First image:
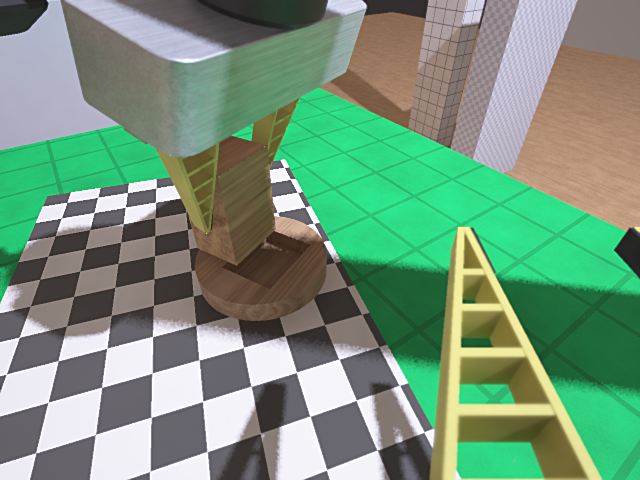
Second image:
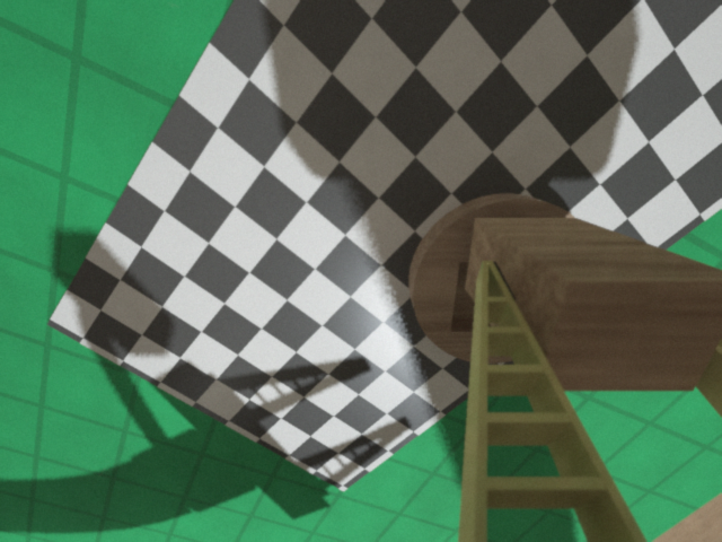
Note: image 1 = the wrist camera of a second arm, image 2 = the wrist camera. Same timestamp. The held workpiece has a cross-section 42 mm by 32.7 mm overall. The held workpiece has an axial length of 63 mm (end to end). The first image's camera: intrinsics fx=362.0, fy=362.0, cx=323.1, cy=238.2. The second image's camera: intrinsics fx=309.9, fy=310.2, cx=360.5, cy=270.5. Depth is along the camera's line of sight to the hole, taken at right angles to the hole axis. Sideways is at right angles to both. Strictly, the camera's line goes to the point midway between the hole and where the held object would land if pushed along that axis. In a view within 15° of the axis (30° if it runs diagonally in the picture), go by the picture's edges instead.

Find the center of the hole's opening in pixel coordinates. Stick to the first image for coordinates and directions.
[268, 255]

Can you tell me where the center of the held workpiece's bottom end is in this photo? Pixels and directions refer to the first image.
[238, 238]

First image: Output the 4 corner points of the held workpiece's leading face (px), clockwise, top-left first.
[197, 248], [239, 215], [275, 229], [236, 265]

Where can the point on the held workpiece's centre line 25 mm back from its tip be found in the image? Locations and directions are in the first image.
[232, 208]

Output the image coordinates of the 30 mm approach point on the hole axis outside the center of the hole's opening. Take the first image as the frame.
[263, 219]

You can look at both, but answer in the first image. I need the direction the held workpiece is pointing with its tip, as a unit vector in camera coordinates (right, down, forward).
[0.00, 0.77, 0.64]

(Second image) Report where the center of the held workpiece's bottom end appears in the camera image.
[517, 254]

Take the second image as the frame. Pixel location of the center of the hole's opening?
[503, 298]

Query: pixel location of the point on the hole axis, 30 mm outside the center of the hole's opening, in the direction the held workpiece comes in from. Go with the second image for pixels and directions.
[536, 334]

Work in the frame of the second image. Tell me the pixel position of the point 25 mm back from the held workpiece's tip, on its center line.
[549, 278]

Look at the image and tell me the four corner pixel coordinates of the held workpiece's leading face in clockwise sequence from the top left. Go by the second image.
[474, 217], [575, 217], [556, 288], [464, 288]

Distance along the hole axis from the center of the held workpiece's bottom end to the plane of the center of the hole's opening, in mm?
4.8 mm

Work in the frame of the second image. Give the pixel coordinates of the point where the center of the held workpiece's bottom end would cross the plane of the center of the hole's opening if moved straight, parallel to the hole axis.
[512, 251]

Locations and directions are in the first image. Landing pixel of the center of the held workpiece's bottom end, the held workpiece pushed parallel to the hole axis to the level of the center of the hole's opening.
[239, 244]

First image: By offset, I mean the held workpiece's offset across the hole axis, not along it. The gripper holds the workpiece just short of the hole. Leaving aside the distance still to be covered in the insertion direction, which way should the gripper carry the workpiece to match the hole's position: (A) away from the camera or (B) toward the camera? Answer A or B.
B

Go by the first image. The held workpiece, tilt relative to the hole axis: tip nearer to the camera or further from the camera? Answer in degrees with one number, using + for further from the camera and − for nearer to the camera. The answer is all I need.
0

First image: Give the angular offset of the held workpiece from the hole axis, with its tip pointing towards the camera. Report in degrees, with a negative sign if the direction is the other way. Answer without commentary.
0

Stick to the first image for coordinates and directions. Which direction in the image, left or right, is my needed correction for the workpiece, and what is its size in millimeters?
Right, 17.6 mm

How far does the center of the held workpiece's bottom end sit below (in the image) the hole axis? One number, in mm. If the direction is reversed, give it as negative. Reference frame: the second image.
-18.3
